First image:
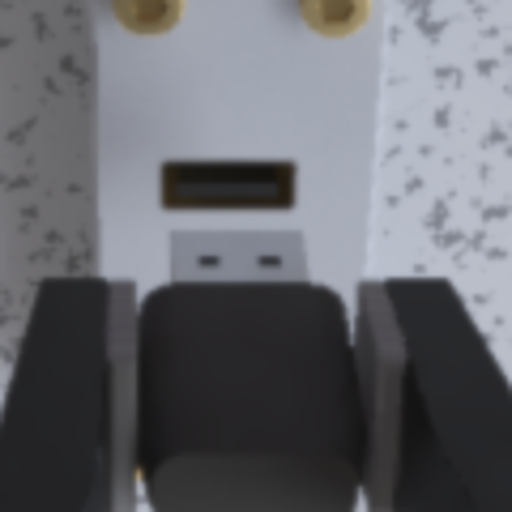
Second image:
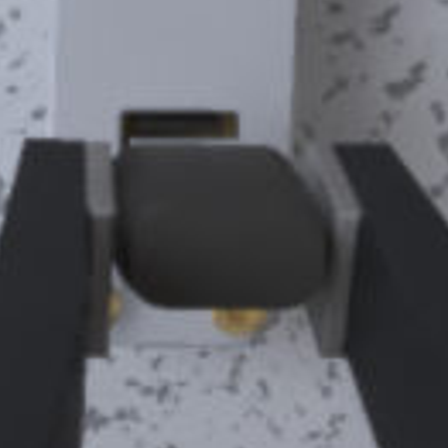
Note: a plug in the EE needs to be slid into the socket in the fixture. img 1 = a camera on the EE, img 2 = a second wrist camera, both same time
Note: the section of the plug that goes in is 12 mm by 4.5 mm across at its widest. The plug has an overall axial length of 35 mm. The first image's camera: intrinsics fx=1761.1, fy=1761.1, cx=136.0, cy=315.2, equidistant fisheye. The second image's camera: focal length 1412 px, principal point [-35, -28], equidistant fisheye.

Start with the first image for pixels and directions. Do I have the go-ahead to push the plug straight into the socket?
Yes. It's lined up and straight, so push it straight in.
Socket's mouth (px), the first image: [228, 185]
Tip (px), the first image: [235, 249]
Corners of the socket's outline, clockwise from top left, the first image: [162, 161], [296, 162], [293, 209], [161, 209]
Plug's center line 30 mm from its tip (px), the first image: [252, 456]
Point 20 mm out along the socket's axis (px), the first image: [238, 300]
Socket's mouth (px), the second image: [178, 135]
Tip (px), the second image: [186, 160]
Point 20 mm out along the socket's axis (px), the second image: [195, 179]
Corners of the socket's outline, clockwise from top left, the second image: [122, 111], [236, 113], [234, 159], [120, 157]
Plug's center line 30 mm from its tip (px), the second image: [221, 244]
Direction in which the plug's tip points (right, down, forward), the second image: [0.06, -0.10, 0.99]
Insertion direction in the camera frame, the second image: [0.06, -0.10, 0.99]
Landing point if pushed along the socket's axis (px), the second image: [177, 136]
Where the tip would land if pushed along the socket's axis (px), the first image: [229, 185]
